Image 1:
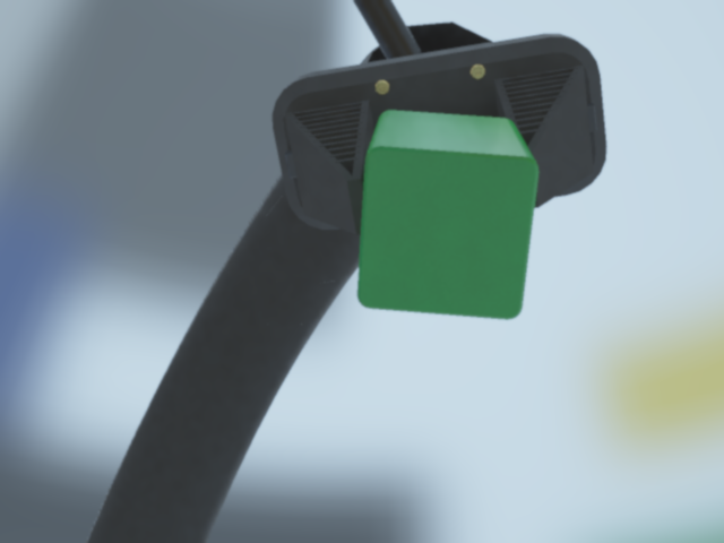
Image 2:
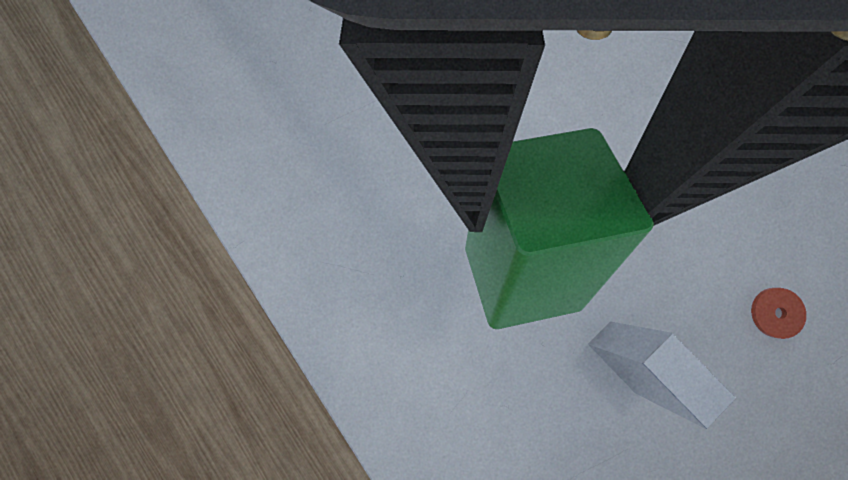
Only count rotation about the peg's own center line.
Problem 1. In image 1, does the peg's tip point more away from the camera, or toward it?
toward

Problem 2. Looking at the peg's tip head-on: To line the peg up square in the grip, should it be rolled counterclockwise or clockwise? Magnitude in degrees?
counterclockwise, 13.1°

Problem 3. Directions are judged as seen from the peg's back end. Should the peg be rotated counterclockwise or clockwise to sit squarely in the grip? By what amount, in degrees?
clockwise, 13.1°

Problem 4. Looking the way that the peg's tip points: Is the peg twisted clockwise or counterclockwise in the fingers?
counterclockwise
